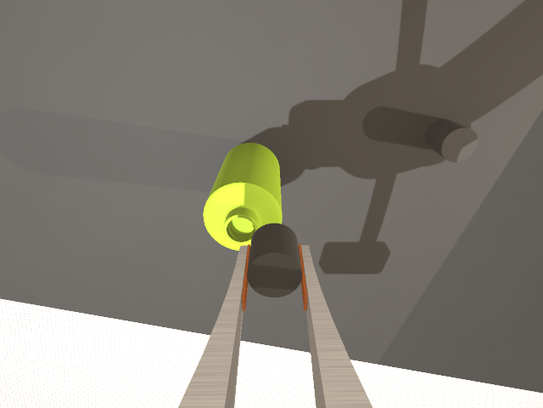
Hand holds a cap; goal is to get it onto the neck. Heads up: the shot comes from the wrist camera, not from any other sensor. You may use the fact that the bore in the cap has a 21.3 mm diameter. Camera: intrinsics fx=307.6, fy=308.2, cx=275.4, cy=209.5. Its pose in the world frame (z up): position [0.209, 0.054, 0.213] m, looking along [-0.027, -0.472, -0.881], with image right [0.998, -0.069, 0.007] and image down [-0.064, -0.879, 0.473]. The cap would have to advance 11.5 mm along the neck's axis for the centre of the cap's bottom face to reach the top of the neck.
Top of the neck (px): [240, 230]
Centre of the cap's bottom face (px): [274, 243]
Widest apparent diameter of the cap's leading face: 47 px
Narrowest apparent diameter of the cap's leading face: 40 px
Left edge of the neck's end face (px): [224, 228]
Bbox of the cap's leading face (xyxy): [251, 222, 297, 262]
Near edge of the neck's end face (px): [241, 215]
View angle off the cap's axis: 32 degrees
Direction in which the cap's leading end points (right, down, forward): [-0.01, -0.43, 0.90]
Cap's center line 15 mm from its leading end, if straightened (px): [274, 260]
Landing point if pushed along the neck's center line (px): [274, 232]

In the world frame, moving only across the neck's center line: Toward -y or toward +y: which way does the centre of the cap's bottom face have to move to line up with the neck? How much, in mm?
3 mm +y

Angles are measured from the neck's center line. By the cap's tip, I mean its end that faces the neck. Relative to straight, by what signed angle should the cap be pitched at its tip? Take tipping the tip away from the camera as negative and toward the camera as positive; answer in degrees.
+3°

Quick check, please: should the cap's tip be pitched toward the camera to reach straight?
Yes

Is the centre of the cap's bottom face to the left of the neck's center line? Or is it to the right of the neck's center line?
Right

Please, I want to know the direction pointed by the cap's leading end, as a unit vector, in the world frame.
[0.00, -0.05, -1.00]

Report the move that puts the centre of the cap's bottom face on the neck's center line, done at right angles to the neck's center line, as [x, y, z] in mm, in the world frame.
[-19.3, 2.9, 0.0]
